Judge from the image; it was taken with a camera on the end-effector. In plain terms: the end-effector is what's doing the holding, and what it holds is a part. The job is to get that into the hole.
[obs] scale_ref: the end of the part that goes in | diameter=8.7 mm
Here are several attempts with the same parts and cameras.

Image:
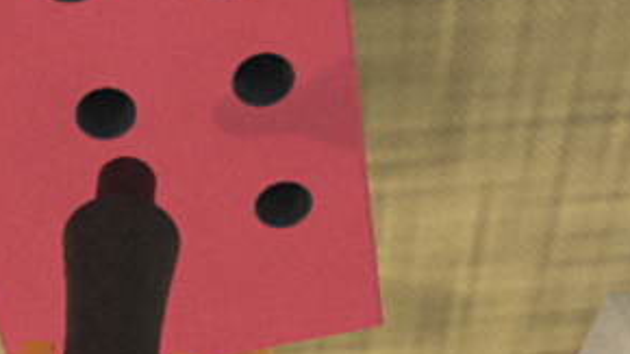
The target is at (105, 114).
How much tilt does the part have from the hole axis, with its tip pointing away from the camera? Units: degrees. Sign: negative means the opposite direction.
1

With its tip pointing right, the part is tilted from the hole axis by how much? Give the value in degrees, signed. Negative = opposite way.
7

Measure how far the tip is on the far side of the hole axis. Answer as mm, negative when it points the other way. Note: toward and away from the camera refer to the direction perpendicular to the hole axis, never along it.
1.8

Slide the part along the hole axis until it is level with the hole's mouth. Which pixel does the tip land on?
(120, 122)

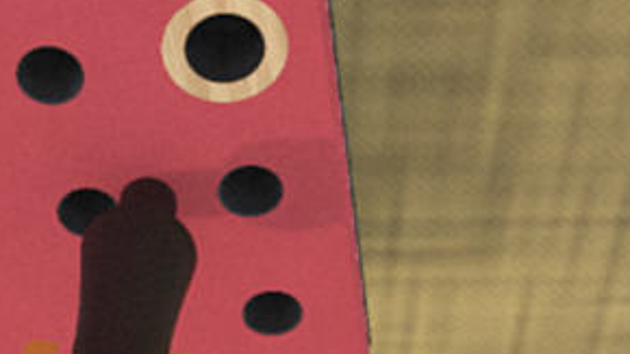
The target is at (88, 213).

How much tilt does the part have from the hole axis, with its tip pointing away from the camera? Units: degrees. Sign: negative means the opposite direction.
7

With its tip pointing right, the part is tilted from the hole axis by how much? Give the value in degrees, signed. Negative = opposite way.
4

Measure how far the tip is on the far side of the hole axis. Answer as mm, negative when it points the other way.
-3.9

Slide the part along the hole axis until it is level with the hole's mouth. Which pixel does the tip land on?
(148, 197)

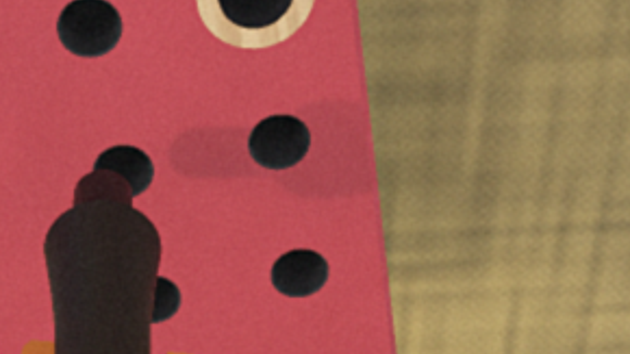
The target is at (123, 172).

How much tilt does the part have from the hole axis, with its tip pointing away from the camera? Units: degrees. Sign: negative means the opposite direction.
-2

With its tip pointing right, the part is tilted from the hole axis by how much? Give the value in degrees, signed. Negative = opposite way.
0

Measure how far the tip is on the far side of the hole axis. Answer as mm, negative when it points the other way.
-2.6

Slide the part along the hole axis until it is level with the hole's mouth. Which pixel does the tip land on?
(102, 157)

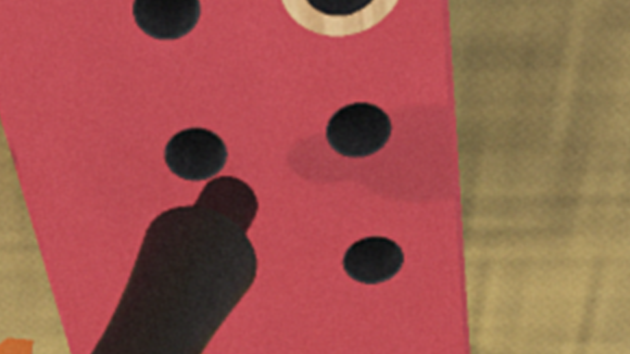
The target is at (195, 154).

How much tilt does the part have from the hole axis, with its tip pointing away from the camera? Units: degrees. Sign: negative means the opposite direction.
2

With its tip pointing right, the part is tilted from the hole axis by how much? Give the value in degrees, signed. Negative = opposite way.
17

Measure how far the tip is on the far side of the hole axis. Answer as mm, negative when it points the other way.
0.9

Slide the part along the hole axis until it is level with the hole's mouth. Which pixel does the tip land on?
(229, 159)

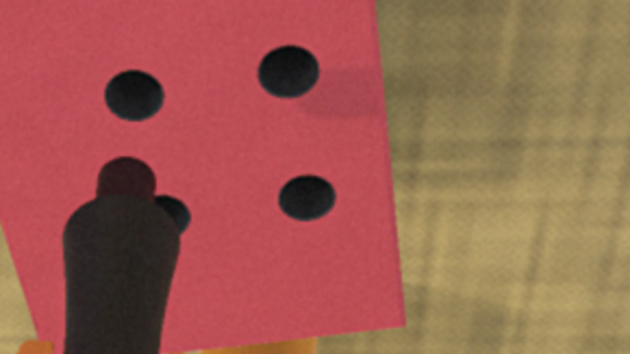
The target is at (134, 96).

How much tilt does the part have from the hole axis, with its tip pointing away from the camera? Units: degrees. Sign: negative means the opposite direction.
0

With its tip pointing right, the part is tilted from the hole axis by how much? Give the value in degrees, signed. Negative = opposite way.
0

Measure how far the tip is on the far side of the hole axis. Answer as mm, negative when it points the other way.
0.0

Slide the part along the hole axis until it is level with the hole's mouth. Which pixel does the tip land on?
(134, 96)

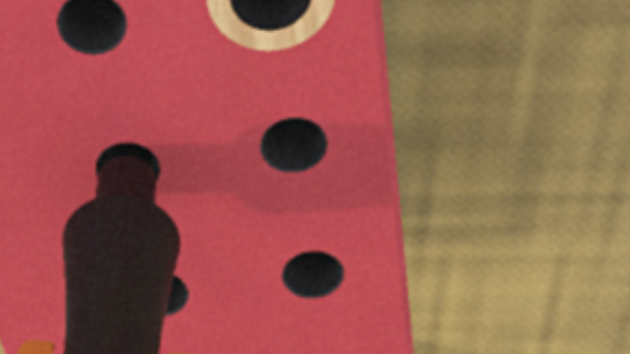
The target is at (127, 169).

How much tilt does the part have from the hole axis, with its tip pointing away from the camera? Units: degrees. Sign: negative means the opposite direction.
0

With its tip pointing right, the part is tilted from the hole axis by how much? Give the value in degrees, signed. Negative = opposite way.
0

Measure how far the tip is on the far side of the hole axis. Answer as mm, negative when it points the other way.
0.0

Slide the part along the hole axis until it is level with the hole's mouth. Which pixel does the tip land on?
(127, 169)

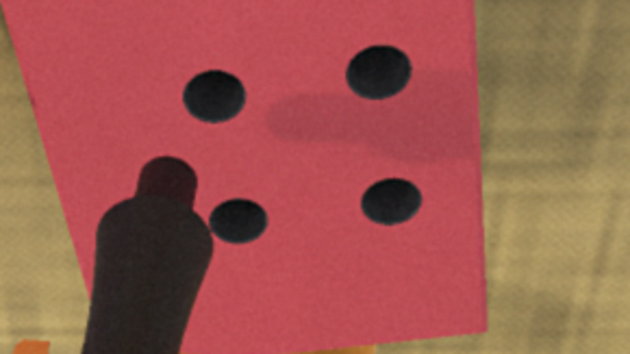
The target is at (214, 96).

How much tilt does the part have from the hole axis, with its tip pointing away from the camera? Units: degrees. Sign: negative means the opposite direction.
1

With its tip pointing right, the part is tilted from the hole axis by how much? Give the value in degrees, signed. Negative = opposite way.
6

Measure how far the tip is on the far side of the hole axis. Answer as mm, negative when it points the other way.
4.3

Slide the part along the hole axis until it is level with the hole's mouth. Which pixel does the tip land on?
(171, 119)

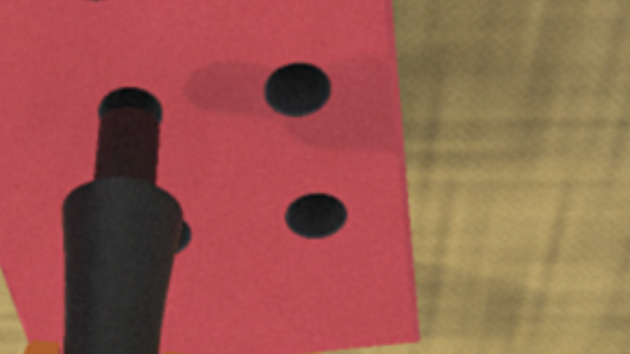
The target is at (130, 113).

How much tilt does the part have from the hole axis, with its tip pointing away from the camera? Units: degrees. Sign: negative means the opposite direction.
-13

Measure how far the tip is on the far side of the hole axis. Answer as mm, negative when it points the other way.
-4.9

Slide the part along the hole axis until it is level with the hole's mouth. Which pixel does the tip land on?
(133, 86)
